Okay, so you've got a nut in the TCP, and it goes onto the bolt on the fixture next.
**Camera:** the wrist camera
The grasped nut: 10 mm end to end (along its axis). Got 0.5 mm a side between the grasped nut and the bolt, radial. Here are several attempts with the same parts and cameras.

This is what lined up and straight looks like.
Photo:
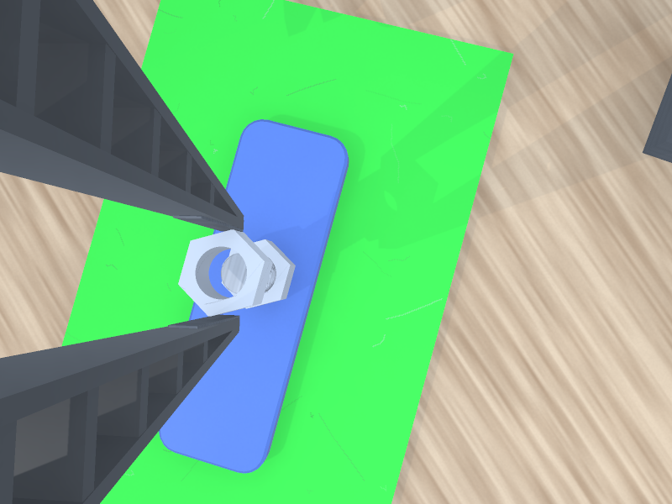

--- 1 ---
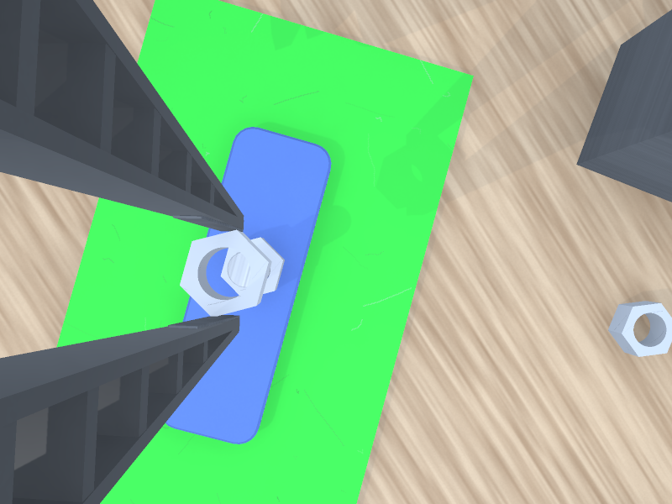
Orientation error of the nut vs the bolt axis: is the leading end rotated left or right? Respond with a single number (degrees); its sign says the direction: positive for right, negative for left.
0.1
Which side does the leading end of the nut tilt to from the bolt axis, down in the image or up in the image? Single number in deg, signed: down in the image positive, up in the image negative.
0.0
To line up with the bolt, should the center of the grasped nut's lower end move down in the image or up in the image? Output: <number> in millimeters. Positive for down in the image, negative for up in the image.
0
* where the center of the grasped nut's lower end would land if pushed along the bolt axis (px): (245, 269)
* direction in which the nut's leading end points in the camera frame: [-0.05, 0.00, 1.00]

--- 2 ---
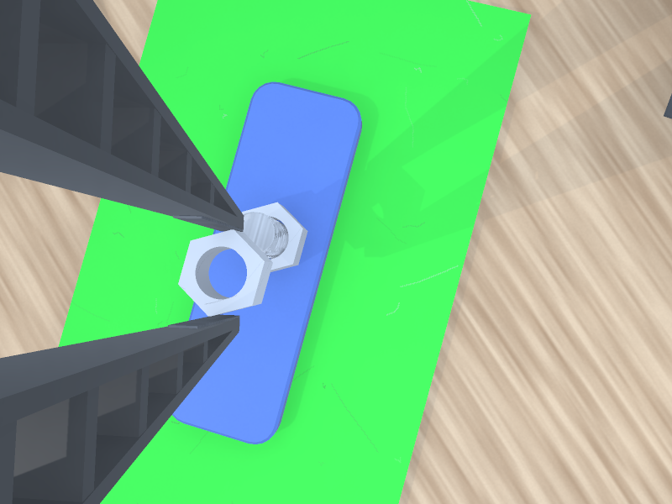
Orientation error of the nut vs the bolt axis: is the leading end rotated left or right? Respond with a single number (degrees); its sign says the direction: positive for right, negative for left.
0.0
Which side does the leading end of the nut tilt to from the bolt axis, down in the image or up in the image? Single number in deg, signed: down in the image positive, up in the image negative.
0.0
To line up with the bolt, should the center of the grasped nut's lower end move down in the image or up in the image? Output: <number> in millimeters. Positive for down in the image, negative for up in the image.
-11
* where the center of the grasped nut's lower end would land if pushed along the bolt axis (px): (236, 273)
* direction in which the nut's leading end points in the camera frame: [0.08, 0.04, 1.00]

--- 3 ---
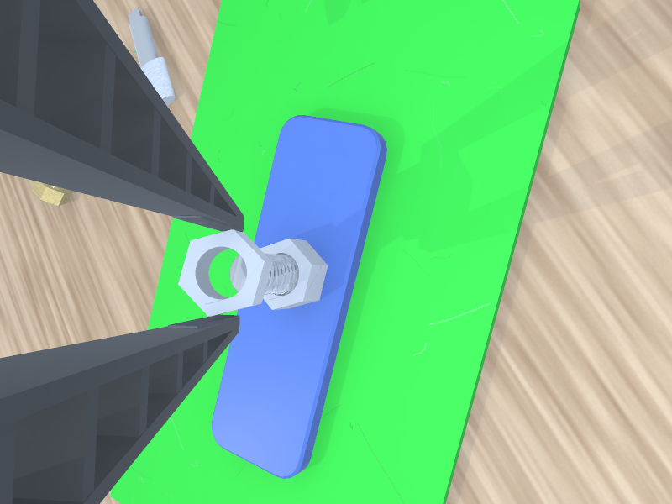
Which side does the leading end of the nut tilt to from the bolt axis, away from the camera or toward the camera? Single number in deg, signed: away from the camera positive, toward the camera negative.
21.8
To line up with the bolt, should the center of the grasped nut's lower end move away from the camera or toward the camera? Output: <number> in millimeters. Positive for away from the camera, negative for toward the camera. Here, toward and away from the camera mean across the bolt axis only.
0
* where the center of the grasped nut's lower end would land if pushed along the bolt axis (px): (245, 273)
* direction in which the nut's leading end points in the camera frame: [0.08, 0.04, 1.00]

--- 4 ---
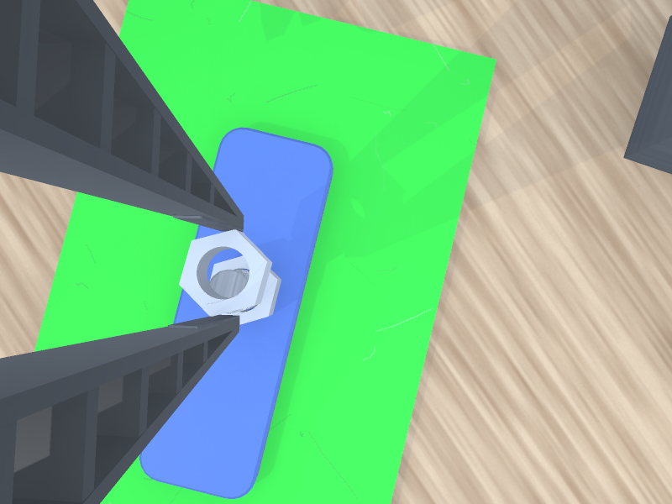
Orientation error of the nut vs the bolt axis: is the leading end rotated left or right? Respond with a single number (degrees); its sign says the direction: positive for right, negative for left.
0.0
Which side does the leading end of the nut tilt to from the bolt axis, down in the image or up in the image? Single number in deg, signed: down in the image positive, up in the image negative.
0.0
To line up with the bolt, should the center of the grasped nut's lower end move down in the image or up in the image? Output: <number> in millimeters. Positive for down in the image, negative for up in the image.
5
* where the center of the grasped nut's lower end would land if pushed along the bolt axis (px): (231, 273)
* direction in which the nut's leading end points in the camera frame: [0.00, 0.04, 1.00]

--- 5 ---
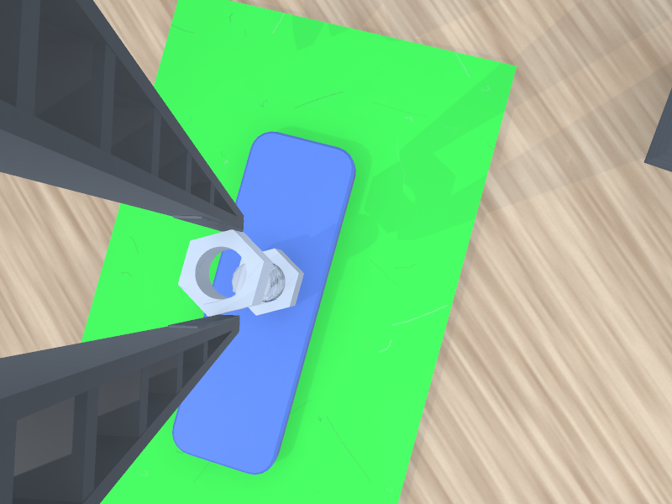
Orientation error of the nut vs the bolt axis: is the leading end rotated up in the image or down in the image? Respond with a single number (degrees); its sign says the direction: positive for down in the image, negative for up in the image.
0.0
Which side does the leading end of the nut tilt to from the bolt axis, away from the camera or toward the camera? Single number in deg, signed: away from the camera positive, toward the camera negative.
0.0
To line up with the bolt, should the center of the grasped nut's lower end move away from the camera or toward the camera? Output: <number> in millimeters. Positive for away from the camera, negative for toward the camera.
-1
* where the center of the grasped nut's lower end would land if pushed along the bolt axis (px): (247, 273)
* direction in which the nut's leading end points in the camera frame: [0.10, 0.04, 0.99]
